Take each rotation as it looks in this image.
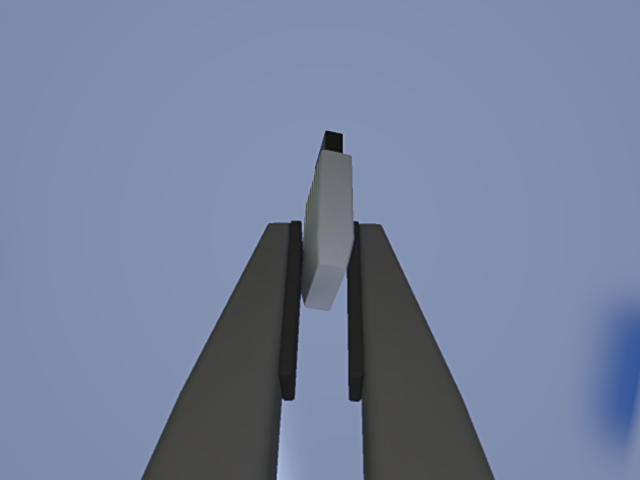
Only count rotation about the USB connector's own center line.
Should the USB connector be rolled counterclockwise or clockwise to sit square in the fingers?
Counterclockwise
